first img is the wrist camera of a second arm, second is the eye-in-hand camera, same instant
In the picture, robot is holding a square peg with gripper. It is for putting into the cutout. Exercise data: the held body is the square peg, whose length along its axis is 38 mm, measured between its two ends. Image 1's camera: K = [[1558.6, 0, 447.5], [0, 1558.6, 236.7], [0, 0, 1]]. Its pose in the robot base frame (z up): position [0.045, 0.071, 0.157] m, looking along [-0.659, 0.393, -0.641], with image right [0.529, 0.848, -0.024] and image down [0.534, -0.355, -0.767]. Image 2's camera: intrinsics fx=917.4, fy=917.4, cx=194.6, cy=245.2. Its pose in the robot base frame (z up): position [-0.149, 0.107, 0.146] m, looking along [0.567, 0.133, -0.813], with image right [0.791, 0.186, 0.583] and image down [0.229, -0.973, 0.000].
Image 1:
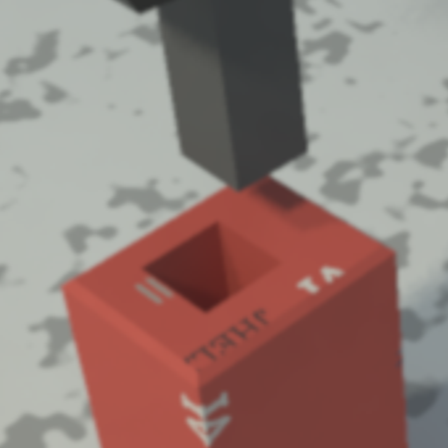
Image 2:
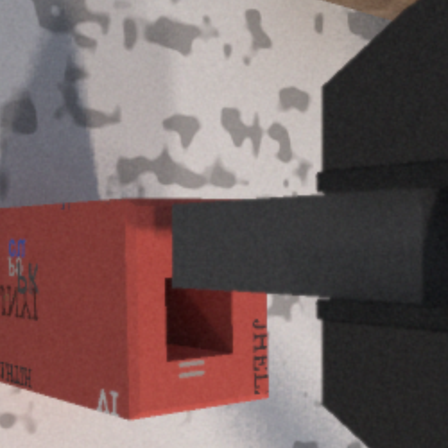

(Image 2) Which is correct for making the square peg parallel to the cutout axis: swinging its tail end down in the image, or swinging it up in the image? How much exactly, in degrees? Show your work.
Tip at (205, 245)
30 mm back along its center line: (390, 245)
If it were straight, that would be at (390, 245)
The difference has a component of 0.0 px up in the image
At about 10.37 px/mm, that's 0.0 / 10.37 = 0.0 mm
Its tail end leans asin(0.0 / 30) = 0° that way
Final answer: 0°
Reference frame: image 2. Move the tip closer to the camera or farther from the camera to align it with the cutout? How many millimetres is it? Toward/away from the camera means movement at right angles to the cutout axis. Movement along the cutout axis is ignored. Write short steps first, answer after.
Image 2: tip at (205, 245), cutout at (199, 316)
Image 1: tip at (244, 153), cutout at (212, 265)
Let g be the gap along the axis, d the offset away from image 2's camera, and s the offset downward in image 2
s ≈ -9.1 mm
In image 2 it looks -0.2 mm out along the axis: 0.59 g + 0.81 d + 0.05 s = -0.2
In image 1 it looks 11.6 mm out along the axis: 0.76 g - 0.56 d - 0.31 s = 11.6
Solving: g = 7.7 mm, d = -5.3 mm
Final answer: farther, 5.3 mm
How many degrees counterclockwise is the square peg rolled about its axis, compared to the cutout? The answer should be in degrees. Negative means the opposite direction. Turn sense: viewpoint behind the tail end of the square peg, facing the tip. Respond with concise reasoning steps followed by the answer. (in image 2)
Across its tip, its midline runs from (205, 205) to (205, 286)
Matched to the cutout, that would run from (205, 205) to (206, 286)
So it's rolled about 2° clockwise
Final answer: -2
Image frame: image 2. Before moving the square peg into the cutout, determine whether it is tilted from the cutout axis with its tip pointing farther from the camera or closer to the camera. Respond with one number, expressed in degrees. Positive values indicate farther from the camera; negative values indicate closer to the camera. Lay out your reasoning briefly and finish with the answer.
If it were straight, the square peg would be seen about 36° from end-on
It's seen about 36° from end-on
Its tail end leans 36 - 36 = 0°
Final answer: 0
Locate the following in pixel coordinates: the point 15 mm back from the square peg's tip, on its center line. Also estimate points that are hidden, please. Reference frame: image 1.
(229, 37)
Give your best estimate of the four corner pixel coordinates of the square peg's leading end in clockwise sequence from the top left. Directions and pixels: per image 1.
(180, 154), (250, 116), (308, 151), (238, 193)
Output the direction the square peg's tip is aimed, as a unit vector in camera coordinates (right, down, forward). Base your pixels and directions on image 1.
[0.02, 0.77, 0.64]
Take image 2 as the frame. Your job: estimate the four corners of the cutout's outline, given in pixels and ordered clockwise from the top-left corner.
(164, 277), (231, 273), (233, 353), (166, 362)
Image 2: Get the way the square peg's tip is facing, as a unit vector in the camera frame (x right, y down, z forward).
[-0.58, 0.00, 0.81]
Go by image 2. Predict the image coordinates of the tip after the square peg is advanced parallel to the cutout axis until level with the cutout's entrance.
(171, 245)
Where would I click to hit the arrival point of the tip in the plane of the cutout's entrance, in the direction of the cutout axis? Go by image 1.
(252, 207)
